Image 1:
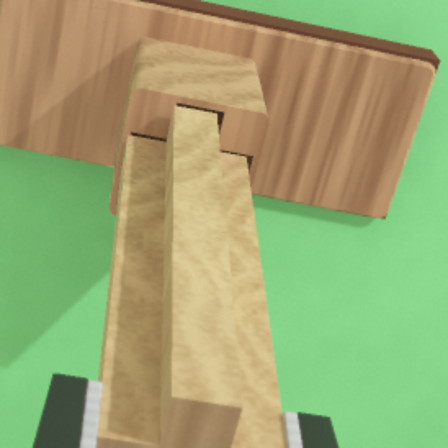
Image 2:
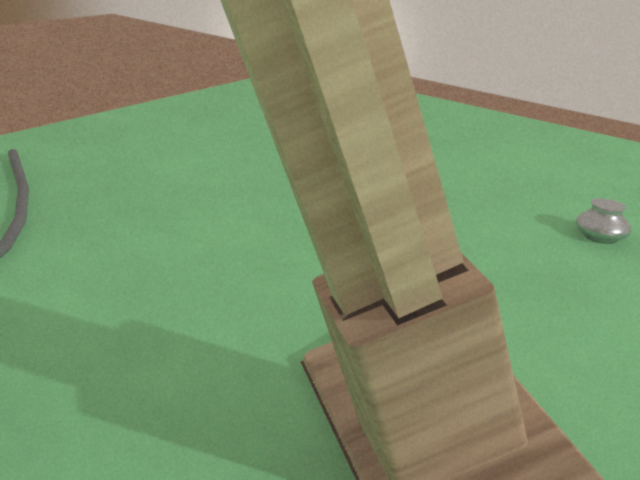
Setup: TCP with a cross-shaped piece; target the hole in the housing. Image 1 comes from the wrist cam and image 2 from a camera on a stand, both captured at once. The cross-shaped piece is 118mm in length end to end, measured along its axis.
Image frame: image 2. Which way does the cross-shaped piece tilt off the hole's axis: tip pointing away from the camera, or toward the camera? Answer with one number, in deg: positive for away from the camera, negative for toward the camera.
1

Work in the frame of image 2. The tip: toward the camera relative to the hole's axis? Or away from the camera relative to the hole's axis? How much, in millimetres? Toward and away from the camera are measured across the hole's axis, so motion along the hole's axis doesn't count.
Away, 1.2 mm

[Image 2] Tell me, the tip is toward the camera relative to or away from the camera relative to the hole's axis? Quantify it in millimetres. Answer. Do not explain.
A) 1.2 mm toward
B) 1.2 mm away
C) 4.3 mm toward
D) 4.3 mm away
B

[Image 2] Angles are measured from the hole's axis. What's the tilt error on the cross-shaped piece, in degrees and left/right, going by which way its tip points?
2° right
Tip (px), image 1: [183, 165]
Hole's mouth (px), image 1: [187, 166]
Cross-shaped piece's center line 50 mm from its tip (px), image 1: [184, 262]
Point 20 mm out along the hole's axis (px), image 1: [188, 197]
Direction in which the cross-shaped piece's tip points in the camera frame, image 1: [0.01, -0.54, 0.84]
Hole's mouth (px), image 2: [397, 284]
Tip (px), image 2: [396, 278]
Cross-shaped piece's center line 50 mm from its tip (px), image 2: [334, 90]
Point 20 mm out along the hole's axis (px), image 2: [377, 212]
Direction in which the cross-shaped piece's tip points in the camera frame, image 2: [0.31, 0.82, 0.47]
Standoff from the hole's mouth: 0.8 mm
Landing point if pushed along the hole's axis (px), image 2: [397, 281]
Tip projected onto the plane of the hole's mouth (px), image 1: [183, 164]
